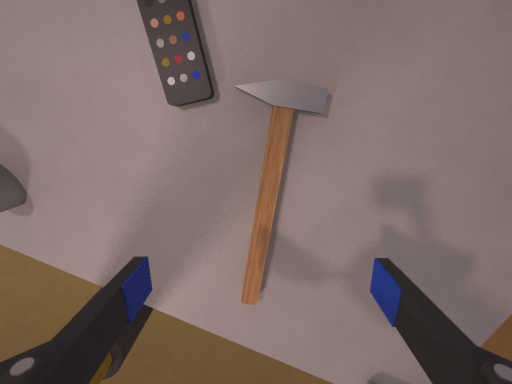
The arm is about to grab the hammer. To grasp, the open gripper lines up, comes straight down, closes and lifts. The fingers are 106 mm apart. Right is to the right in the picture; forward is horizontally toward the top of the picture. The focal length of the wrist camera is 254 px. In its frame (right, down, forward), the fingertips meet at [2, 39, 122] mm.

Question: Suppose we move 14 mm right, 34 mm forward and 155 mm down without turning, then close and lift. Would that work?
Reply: Yes.

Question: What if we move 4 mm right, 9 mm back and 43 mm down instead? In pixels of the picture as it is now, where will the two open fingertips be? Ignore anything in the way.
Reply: [185, 246] and [347, 247]

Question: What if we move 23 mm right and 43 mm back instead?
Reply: [203, 345] and [406, 348]

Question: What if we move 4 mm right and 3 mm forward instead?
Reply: [158, 267] and [381, 269]
